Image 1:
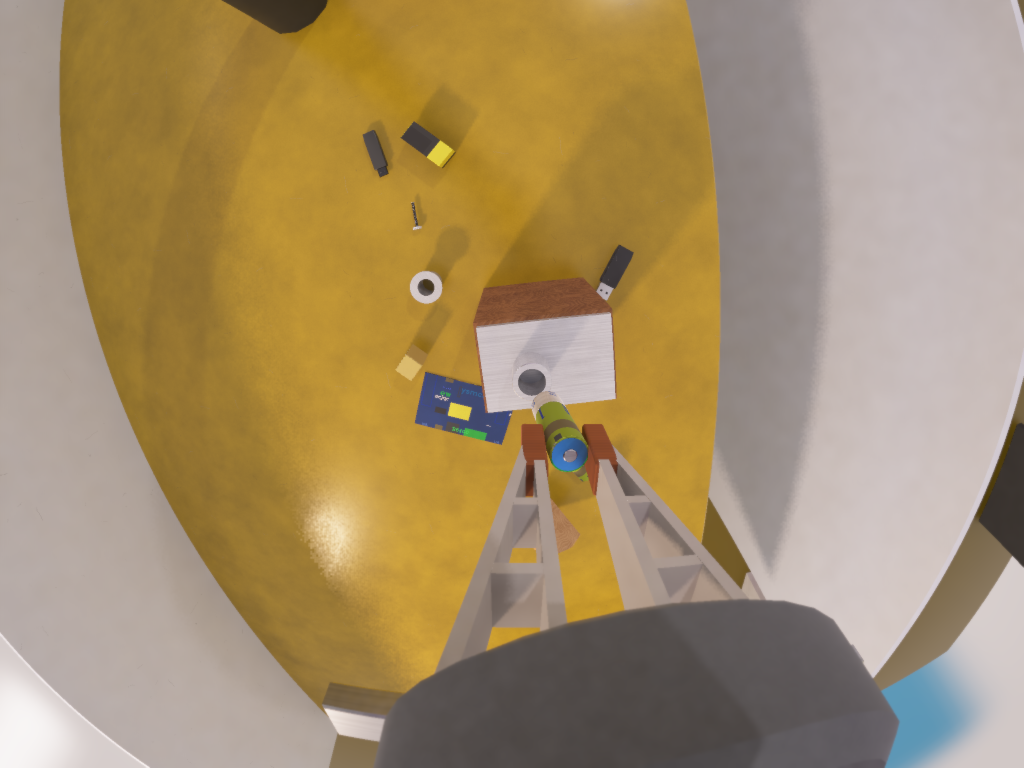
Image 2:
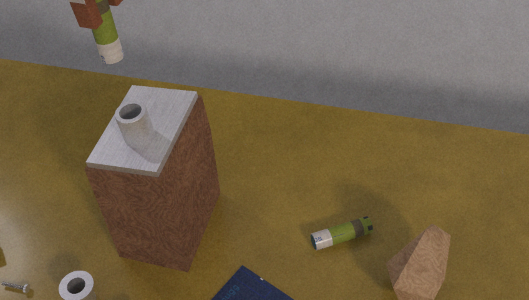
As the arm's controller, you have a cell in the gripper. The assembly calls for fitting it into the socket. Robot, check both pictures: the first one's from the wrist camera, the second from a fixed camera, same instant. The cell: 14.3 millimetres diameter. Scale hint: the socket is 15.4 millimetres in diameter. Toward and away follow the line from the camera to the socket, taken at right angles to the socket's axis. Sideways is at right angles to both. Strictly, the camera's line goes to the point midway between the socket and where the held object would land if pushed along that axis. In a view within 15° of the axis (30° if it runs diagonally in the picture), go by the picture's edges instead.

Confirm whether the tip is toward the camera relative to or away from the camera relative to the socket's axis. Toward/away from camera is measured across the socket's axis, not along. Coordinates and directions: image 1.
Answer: Toward

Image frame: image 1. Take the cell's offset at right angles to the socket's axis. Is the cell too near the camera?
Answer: Yes

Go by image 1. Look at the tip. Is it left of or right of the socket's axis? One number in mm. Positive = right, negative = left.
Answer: 5.6

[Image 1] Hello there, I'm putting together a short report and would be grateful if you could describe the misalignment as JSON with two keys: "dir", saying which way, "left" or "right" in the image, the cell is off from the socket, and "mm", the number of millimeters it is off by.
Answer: {"dir": "right", "mm": 5.6}

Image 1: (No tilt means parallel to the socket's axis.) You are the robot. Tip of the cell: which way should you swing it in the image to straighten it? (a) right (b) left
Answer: a

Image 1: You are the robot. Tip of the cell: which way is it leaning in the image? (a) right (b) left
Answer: b
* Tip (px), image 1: x=546, y=405
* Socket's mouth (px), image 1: x=532, y=382
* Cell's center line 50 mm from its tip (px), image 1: x=569, y=454
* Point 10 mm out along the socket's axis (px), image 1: x=532, y=388
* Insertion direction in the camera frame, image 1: [0.01, -0.31, 0.95]
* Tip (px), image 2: x=112, y=57
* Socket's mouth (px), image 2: x=130, y=111
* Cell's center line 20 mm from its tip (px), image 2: x=104, y=30
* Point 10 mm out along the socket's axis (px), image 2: x=126, y=100
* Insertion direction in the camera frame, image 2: [0.12, 0.67, 0.73]
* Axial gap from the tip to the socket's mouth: 41.3 mm
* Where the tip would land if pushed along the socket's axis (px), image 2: x=131, y=105
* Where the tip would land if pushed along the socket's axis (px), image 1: x=541, y=378

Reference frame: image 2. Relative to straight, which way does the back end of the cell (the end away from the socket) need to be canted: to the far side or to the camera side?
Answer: Camera side

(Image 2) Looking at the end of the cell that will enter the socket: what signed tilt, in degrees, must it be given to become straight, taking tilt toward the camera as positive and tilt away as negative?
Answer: -4.5°
